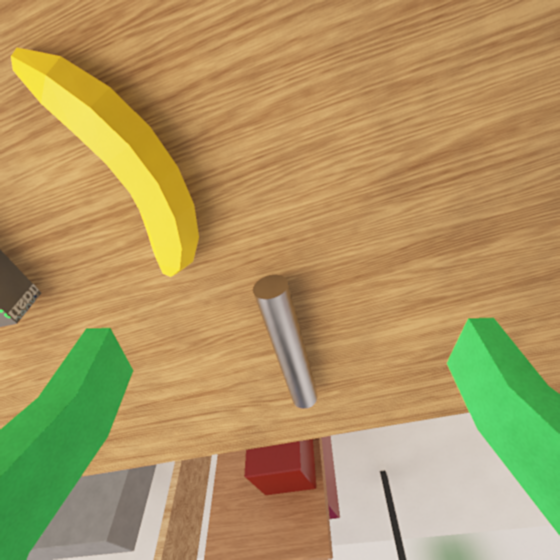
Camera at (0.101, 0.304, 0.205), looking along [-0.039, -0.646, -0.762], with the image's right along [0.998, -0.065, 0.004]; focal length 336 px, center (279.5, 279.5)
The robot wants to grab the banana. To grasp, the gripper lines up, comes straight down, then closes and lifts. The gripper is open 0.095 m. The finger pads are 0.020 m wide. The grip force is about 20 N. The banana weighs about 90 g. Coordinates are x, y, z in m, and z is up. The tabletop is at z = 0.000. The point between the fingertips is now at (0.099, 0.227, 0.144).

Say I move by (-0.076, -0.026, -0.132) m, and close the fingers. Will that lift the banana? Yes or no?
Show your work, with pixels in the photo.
Open fingertips: (94, 215) and (240, 210)
Their height above the table: 0.012 m
Way in: clear.
The fingers overlap it by 0.018 m from their tips.
Width at the pads: 0.035 m
Once gripped, the pads press on it about 5° from head-on.
Weight: about 90 g
Center of mass: (140, 180), 0.023 m horizontally from the middle of where it's gripped
The pads can hold that.
Answer: Yes
